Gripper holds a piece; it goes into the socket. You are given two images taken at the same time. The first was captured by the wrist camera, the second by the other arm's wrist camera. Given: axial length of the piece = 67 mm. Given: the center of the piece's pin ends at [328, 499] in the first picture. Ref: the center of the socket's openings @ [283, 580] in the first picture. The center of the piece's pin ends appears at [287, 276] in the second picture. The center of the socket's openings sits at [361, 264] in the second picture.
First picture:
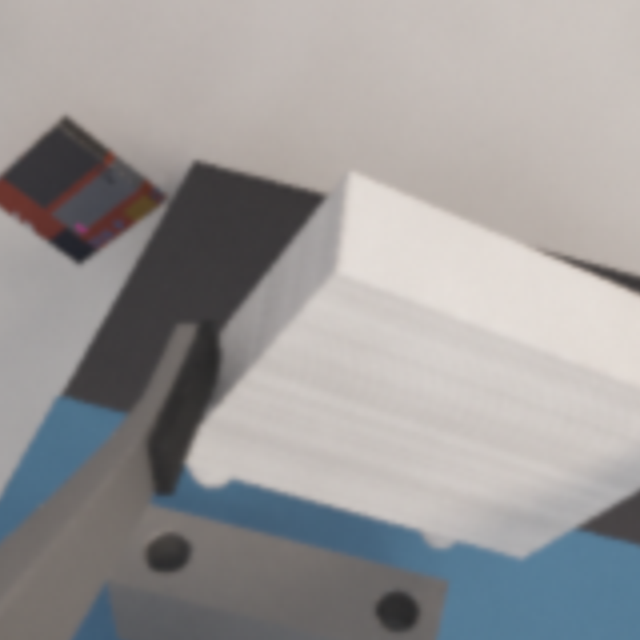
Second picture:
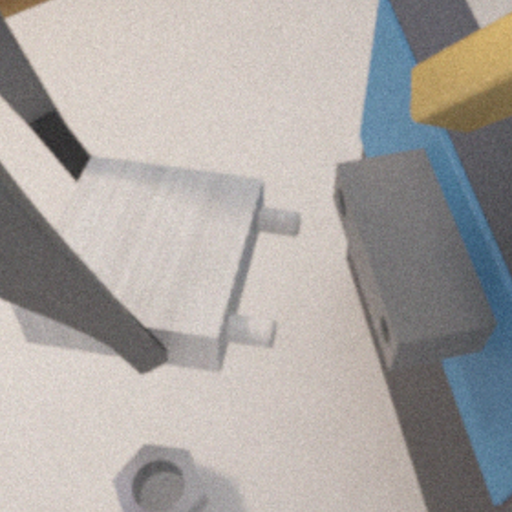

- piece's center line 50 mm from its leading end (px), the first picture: [487, 366]
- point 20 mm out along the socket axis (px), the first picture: [287, 527]
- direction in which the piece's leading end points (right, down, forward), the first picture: [-0.54, 0.51, 0.67]
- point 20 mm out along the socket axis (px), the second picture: [291, 277]
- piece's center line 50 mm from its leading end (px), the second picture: [117, 251]
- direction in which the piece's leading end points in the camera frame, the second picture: [0.99, 0.15, -0.07]
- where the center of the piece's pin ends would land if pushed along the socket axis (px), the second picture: [354, 263]
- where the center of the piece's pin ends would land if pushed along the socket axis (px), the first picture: [321, 552]

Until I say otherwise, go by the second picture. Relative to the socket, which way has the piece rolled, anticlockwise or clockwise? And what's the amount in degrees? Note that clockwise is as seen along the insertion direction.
anticlockwise, 11°

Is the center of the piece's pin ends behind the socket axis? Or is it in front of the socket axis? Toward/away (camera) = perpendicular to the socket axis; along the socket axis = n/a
behind

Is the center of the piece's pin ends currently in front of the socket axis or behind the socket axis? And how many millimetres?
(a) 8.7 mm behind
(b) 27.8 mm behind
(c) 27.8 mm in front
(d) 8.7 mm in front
a

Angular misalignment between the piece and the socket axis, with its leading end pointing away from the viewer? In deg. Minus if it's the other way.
-13

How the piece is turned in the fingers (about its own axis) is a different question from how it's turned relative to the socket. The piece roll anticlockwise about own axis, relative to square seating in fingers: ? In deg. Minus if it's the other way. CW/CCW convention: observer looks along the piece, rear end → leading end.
1

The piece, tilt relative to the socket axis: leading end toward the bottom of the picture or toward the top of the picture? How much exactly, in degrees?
down, 19°
